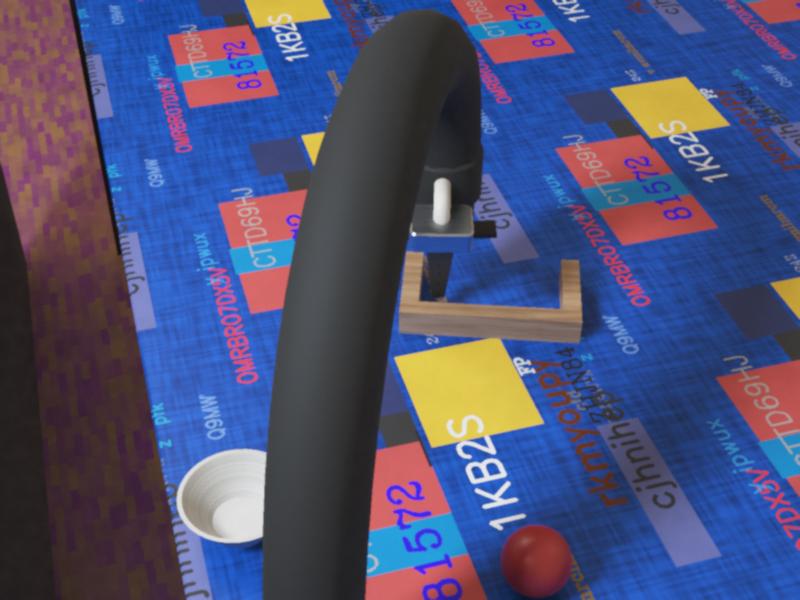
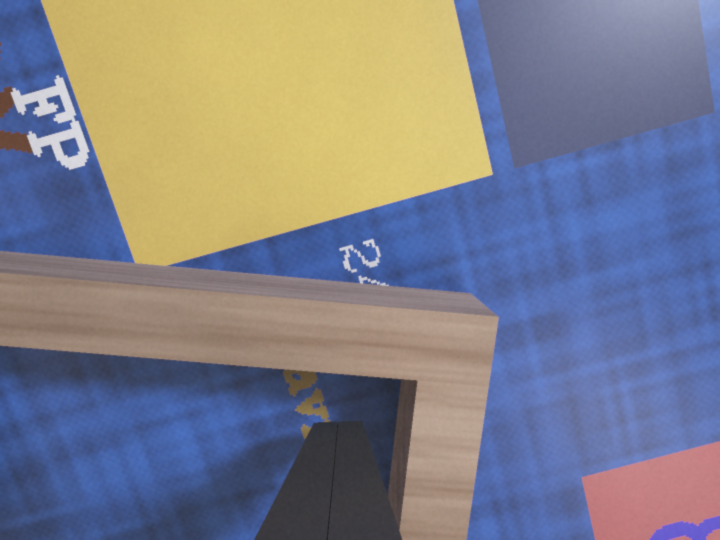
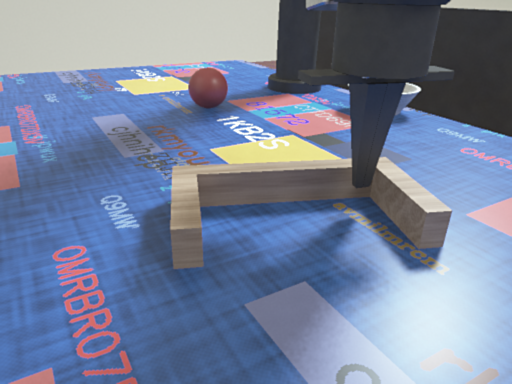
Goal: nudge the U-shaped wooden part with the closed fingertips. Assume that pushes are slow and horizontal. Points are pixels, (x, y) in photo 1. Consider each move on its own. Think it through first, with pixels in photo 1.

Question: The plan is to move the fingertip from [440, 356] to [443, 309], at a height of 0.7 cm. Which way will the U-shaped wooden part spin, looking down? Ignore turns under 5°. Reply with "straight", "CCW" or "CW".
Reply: Center of mass: [490, 306]
Looking along the push, its line passes 4.4 cm left of the center of mass.
Pushing on the left turns it clockwise.
Answer: CW

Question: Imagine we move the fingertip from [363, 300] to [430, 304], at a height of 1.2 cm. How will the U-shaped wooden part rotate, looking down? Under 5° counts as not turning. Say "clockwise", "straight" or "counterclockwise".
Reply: Center of mass: [490, 306]
The line of the push goes through the center of mass.
That leaves almost no lever to turn it.
Answer: straight

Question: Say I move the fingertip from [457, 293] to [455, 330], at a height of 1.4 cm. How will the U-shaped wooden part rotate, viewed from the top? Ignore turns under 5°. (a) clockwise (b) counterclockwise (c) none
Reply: Center of mass: [490, 306]
Looking along the push, its line passes 3.2 cm right of the center of mass.
Pushing on the right turns it counterclockwise.
Answer: b

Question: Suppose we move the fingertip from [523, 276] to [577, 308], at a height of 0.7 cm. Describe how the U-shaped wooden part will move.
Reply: Center of mass: [490, 306]
Looking along the push, its line passes 6.4 cm left of the center of mass.
Pushing on the left turns it clockwise.
Answer: It slides, and turns clockwise by about 15° (seen from above).

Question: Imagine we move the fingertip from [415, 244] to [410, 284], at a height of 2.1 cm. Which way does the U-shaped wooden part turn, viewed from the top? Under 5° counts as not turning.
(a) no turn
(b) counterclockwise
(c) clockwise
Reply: Center of mass: [490, 306]
Looking along the push, its line passes 7.7 cm right of the center of mass.
Pushing on the right turns it counterclockwise.
Answer: b

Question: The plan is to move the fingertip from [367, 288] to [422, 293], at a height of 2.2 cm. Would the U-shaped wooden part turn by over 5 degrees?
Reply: Center of mass: [490, 306]
Looking along the push, its line passes 0.1 cm right of the center of mass.
That leaves almost no lever to turn it.
Answer: No.
